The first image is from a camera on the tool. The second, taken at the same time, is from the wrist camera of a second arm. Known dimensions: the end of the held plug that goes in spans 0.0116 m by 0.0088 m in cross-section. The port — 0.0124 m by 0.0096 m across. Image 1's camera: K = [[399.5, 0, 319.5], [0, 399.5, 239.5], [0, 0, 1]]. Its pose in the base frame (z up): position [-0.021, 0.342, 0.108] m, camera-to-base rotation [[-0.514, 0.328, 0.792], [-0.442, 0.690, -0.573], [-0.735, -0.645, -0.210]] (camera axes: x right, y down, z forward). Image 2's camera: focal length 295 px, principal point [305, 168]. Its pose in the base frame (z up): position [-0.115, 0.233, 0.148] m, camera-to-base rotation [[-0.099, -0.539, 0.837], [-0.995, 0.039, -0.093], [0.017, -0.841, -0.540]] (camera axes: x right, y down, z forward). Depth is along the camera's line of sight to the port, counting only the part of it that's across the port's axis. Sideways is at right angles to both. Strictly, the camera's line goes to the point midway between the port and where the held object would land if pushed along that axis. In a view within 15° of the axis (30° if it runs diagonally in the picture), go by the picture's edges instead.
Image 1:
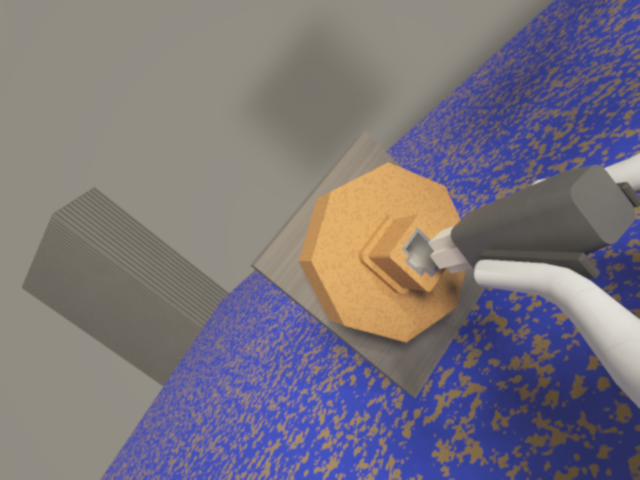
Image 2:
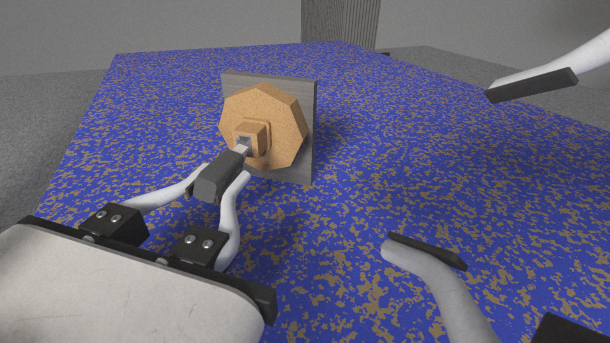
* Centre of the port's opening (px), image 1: [424, 252]
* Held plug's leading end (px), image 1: [445, 251]
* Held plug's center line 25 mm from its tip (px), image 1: [503, 234]
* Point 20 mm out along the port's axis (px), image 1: [465, 251]
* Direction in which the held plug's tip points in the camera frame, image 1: [-0.28, 0.20, 0.94]
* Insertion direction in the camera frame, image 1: [-0.31, 0.05, 0.95]
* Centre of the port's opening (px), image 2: [245, 144]
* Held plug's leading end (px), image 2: [242, 152]
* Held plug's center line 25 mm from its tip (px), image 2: [226, 168]
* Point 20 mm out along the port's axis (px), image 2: [231, 159]
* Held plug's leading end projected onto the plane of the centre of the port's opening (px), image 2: [247, 147]
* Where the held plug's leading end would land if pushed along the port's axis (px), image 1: [430, 252]
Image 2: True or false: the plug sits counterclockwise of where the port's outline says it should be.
False.
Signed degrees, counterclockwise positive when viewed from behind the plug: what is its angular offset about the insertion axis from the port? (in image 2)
-14
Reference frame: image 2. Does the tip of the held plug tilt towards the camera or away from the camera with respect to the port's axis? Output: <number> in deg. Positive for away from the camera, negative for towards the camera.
+9
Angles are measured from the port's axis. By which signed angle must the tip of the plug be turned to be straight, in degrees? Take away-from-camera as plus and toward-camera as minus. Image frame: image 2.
-9°
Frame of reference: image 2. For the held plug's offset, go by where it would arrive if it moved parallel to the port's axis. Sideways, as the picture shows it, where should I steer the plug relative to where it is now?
Further left
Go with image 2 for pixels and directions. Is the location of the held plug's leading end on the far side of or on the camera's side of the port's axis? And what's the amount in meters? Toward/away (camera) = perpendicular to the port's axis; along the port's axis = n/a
0.0002 m to the far side
